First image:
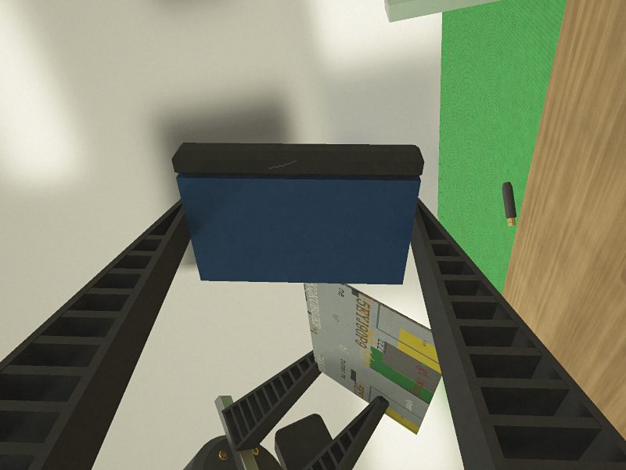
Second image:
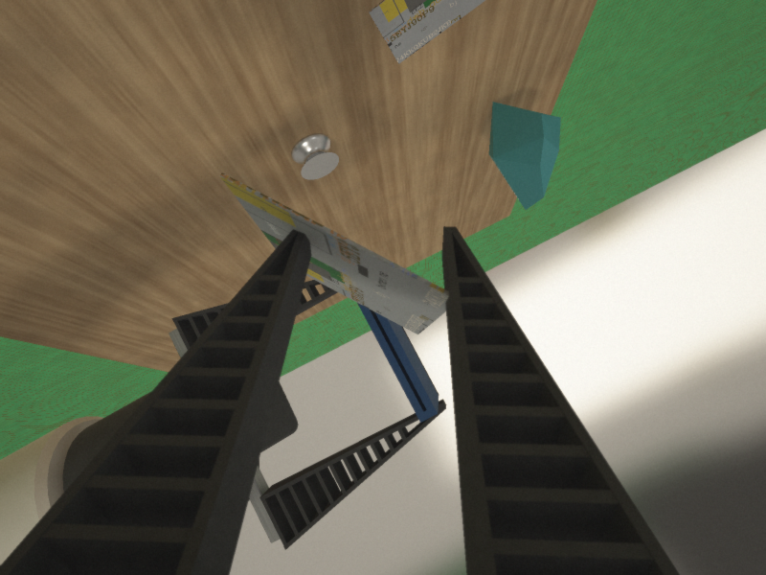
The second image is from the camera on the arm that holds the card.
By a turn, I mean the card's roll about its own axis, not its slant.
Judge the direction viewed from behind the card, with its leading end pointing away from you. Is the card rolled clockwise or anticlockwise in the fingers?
Clockwise
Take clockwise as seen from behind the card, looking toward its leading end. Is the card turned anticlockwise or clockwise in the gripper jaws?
Clockwise
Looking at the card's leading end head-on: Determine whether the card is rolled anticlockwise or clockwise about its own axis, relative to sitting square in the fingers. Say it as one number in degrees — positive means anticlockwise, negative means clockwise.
+27
